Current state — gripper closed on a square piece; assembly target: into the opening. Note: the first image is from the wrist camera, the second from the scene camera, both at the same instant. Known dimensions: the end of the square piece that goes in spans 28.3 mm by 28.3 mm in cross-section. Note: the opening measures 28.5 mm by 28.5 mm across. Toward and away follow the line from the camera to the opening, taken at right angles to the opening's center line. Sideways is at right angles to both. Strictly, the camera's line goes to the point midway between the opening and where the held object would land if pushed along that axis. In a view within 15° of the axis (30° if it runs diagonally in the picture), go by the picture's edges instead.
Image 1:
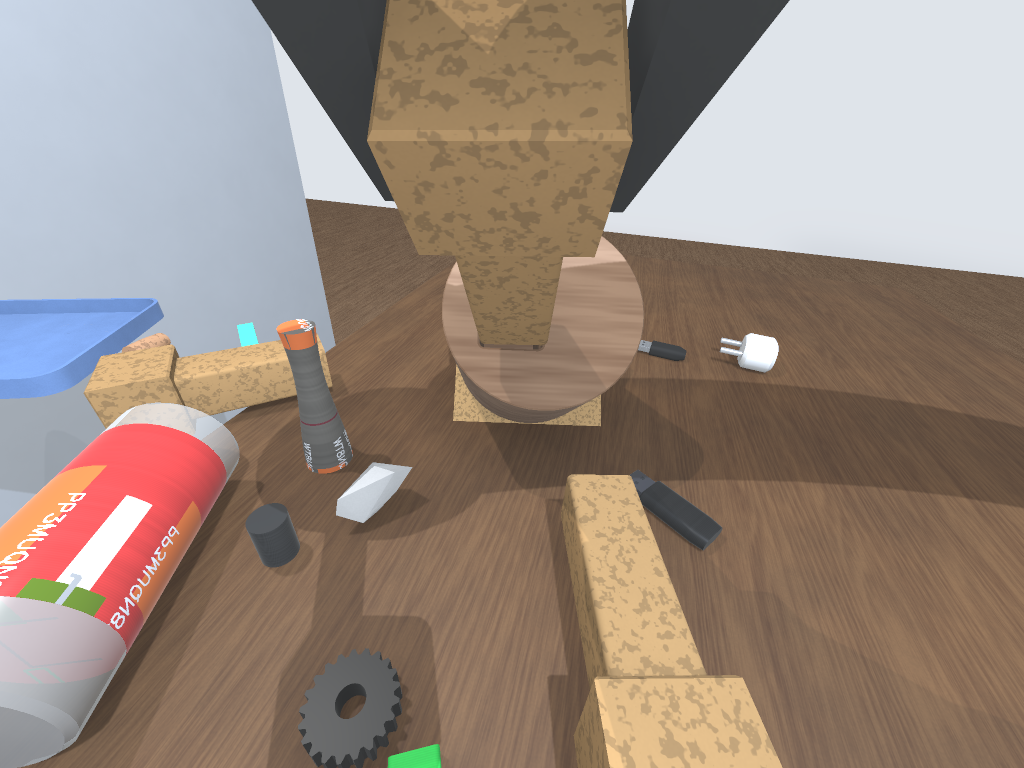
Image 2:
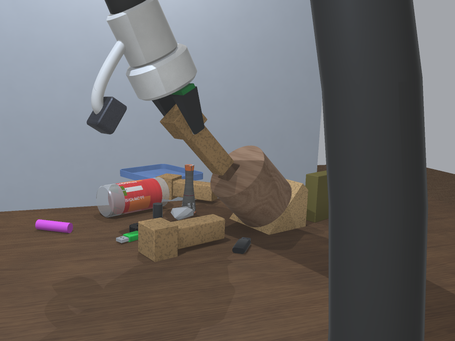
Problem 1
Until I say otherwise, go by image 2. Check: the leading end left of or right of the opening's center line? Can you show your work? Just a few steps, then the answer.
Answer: Leading end at (223, 167), opening at (228, 171)
Gap along the axis ≈ 12.3 mm
Pushed straight in, it lands at (227, 172)
Its miss has a component of 1.2 px left
Scale that way ≈ 0.68 px/mm
Offset = 1.2 / 0.68 = 1.8 mm
Answer: Left
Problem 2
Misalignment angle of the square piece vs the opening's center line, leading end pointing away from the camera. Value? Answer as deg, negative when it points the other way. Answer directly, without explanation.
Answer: -5
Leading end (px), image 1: (514, 312)
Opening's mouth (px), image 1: (512, 317)
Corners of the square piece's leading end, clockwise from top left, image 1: (482, 281), (548, 282), (547, 345), (479, 343)
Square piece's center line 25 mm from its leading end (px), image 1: (513, 285)
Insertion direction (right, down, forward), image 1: [-0.03, 0.17, 0.98]
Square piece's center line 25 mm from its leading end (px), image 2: (213, 155)
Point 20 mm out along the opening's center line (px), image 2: (220, 162)
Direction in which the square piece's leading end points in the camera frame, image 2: [0.56, 0.66, 0.50]
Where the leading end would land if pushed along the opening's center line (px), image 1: (513, 322)
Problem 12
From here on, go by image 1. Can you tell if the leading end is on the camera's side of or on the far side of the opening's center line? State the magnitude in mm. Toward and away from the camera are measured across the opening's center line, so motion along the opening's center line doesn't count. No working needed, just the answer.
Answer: 2.1 mm to the camera's side
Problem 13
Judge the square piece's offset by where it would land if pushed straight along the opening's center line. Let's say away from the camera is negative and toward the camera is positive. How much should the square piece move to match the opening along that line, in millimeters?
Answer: -2.1 mm
